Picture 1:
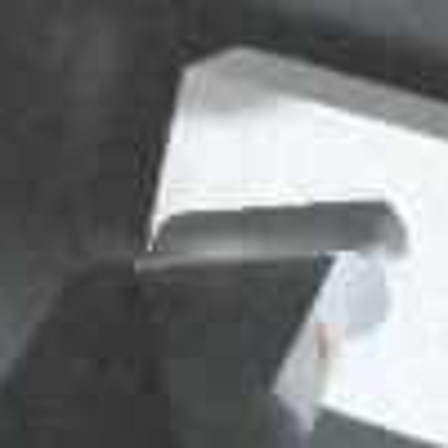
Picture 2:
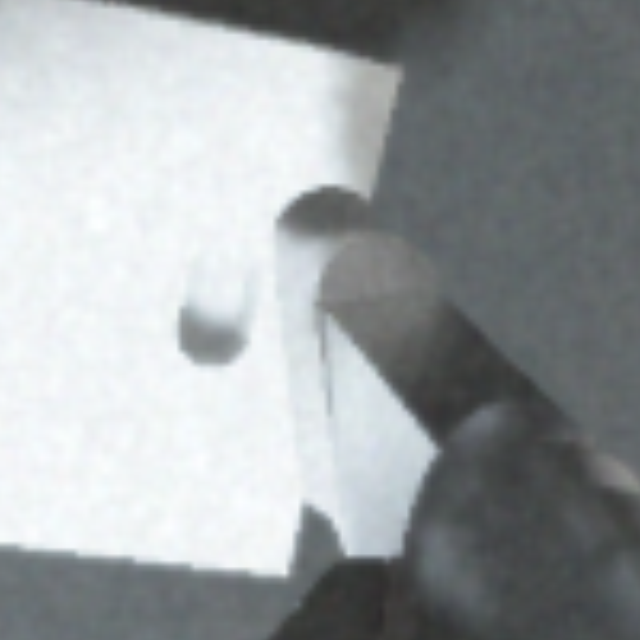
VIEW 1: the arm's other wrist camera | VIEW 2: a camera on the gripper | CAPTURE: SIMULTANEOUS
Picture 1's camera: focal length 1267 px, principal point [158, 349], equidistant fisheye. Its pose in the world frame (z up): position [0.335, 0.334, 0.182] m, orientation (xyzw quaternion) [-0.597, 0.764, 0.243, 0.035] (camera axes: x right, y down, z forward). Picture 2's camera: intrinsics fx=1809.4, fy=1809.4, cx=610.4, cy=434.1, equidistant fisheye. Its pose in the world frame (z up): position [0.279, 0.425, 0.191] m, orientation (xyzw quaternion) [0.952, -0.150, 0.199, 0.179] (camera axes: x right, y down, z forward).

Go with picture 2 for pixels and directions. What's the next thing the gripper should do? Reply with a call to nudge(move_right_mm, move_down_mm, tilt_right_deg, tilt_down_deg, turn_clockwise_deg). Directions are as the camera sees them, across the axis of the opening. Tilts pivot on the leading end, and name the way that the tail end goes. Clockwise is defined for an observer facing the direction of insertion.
nudge(-3.5, 1.8, 4, -3, 20)
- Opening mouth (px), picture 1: [347, 212]
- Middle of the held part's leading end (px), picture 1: [288, 228]
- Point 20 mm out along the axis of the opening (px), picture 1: [310, 252]
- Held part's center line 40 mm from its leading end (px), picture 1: [194, 378]
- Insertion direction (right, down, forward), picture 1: [0.34, -0.33, 0.88]
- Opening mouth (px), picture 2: [220, 302]
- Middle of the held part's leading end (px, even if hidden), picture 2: [323, 335]
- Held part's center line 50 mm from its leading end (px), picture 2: [511, 579]
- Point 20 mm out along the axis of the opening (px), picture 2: [275, 352]
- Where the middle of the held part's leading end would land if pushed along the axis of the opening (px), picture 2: [254, 280]
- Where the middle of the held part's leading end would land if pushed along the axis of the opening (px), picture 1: [332, 185]

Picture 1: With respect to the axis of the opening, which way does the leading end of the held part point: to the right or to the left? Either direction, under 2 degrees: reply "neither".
Left

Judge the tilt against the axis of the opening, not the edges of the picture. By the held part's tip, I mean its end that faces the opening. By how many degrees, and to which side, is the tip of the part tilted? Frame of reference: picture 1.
3° to the left
